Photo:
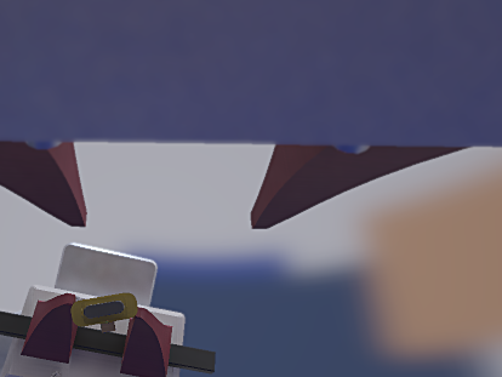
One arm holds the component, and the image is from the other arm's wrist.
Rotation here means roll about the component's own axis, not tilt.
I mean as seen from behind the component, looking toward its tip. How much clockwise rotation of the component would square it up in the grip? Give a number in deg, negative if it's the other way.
-21
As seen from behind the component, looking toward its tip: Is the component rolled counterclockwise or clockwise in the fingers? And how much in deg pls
clockwise, 21 deg
